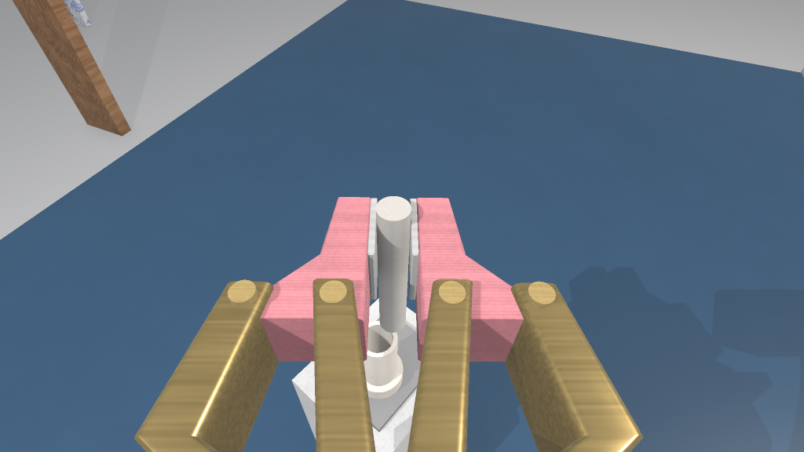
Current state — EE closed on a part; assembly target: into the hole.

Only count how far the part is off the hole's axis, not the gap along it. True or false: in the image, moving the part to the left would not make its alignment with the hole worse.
True
